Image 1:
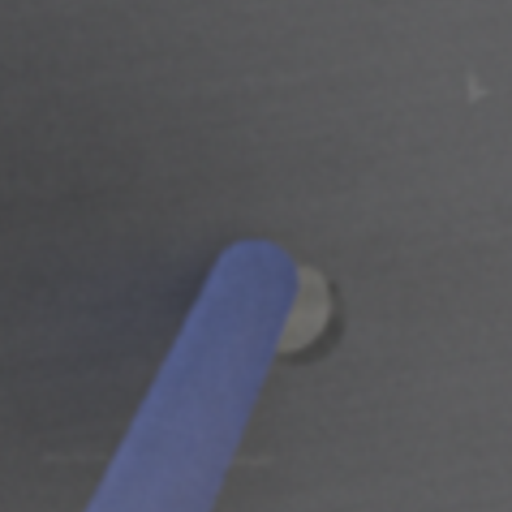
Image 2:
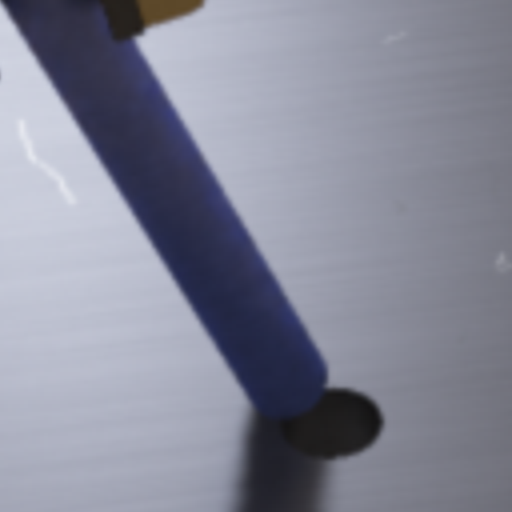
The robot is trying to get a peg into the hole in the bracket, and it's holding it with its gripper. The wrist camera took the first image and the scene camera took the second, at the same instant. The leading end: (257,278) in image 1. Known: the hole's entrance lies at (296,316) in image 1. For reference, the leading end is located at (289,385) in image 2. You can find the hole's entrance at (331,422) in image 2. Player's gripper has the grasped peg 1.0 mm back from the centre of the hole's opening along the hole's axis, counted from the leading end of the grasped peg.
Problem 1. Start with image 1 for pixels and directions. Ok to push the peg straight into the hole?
No. Tilt the peg's back end 15.5 degrees to the right and 14.1 degrees toward the top of the picture, pivoting on its leading end. Shift the peg 2.9 mm to the right and 2.8 mm toward the bottom of the picture. Then push it straight in.
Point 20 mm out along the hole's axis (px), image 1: (340,354)
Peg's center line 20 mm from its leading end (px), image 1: (206,389)
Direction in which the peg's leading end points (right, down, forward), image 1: [0.18, -0.36, 0.92]
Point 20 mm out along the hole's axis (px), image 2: (322,208)
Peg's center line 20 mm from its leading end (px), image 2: (199,236)
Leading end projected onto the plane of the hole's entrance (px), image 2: (290,395)
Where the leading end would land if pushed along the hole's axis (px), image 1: (256,276)
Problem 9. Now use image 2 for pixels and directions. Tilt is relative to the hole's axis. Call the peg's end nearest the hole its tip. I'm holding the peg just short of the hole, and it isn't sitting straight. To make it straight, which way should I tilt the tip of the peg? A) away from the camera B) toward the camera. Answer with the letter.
B
